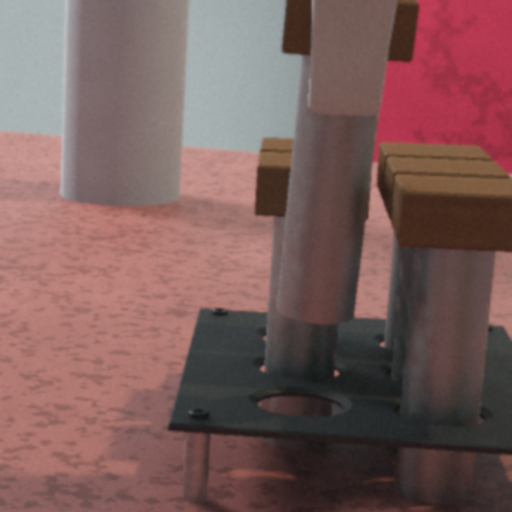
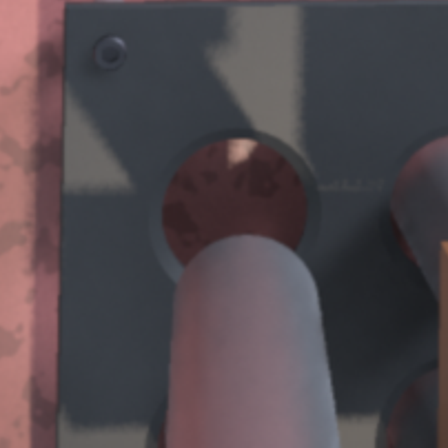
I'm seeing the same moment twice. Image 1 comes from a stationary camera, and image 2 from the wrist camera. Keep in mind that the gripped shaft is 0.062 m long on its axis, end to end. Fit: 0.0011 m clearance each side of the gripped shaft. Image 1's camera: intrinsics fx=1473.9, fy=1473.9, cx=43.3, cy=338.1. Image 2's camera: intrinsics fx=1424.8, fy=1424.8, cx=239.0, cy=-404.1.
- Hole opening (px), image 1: (300, 401)
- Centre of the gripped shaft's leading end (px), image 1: (315, 311)
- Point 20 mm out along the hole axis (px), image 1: (306, 305)
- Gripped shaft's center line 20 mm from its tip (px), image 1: (326, 213)
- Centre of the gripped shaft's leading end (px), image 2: (245, 307)
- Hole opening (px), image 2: (235, 215)
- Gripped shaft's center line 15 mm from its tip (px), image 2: (249, 389)
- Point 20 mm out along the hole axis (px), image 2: (254, 295)
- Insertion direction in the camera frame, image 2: [-0.10, 0.02, 0.99]
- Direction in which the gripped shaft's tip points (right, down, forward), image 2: [-0.02, -0.02, 1.00]
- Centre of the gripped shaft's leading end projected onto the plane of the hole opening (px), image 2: (228, 230)
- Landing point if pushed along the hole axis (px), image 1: (308, 402)
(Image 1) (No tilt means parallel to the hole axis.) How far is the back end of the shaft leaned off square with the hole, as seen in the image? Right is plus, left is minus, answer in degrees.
2°
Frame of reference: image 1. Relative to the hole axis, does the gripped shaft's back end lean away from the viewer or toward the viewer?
Toward
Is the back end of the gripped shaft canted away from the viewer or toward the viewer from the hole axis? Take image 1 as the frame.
Toward
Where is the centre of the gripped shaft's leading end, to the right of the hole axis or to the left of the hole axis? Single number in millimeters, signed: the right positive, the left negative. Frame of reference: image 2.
-1
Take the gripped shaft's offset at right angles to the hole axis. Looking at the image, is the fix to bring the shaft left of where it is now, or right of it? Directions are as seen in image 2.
The fix is to bring it right.
